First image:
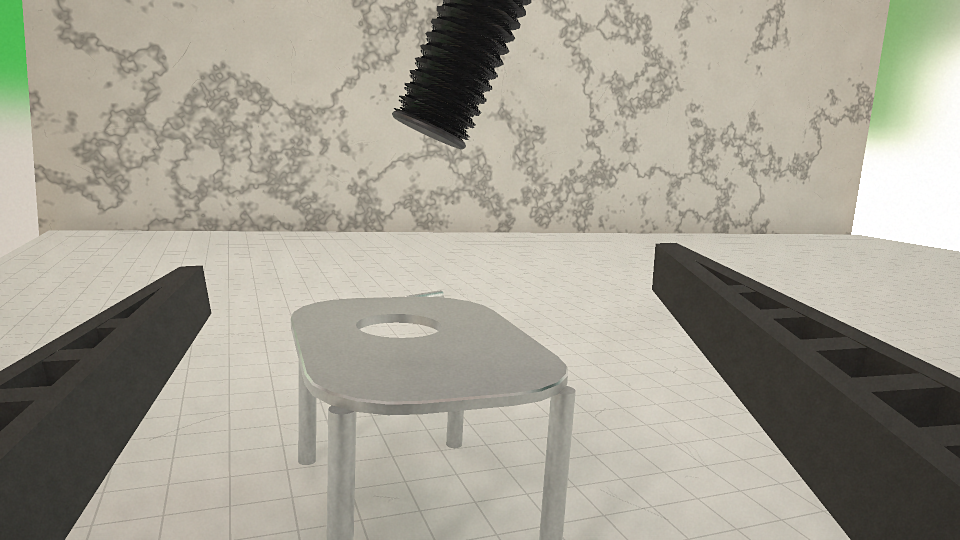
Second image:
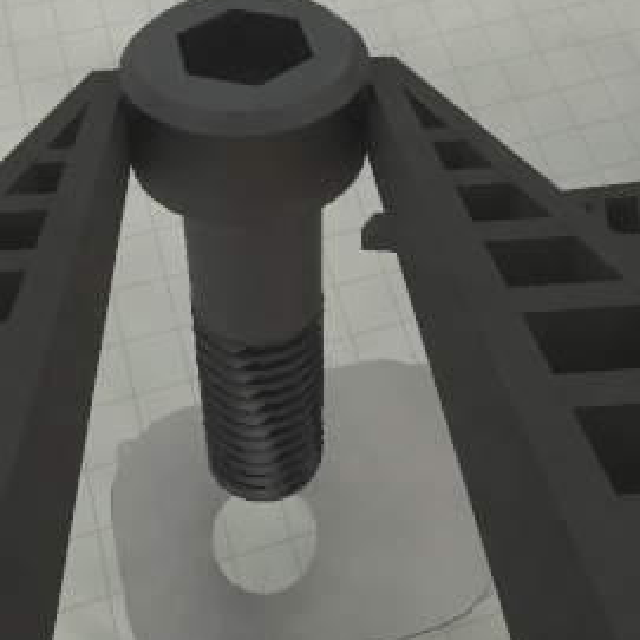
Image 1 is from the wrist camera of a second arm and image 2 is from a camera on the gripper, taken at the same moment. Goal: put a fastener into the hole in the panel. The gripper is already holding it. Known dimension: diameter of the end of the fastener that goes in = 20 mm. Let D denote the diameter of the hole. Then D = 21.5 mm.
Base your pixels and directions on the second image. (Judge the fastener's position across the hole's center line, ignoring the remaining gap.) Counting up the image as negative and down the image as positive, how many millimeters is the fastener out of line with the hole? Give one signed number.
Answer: -5.2 mm
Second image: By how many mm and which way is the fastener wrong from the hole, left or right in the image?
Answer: 1.0 mm left
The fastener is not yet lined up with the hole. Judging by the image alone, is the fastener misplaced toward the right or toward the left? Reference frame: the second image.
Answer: Toward the left
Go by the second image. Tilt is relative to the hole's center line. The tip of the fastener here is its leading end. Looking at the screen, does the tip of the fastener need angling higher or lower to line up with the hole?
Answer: Higher
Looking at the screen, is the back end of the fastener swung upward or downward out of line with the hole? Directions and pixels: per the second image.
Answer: upward
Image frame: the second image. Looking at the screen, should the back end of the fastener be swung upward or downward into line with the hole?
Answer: downward
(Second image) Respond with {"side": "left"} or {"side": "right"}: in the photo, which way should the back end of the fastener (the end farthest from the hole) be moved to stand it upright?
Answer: {"side": "right"}
